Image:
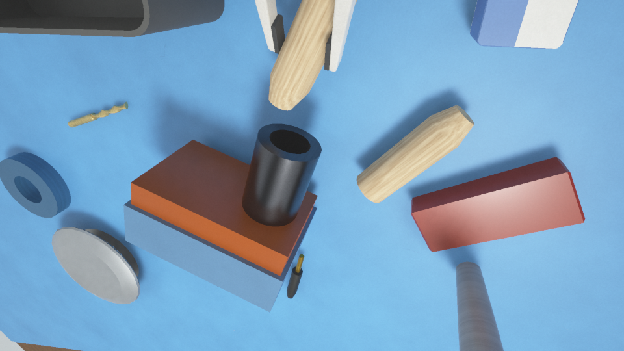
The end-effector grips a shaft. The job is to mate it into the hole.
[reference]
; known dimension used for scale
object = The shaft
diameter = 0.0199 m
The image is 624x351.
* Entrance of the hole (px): (290, 141)
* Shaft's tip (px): (280, 103)
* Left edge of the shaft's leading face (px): (268, 97)
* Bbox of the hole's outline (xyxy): [269, 129, 310, 153]
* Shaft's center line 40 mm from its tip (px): (318, 23)
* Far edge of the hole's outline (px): (292, 131)
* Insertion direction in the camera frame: [-0.29, 0.78, 0.56]
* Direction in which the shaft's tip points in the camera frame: [-0.44, 0.73, 0.52]
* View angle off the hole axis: 59.6 degrees
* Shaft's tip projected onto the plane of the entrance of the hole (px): (273, 128)

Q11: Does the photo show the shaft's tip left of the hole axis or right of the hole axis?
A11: Left

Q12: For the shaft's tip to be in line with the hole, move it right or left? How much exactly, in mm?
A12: Right, 9.9 mm

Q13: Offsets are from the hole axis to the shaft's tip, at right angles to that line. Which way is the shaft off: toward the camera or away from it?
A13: Away from the camera, 7.2 mm.

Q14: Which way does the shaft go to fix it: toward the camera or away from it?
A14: Toward the camera, 7.2 mm.

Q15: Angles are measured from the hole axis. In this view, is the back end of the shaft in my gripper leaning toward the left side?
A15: No

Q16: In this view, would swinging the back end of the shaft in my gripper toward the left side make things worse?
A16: No
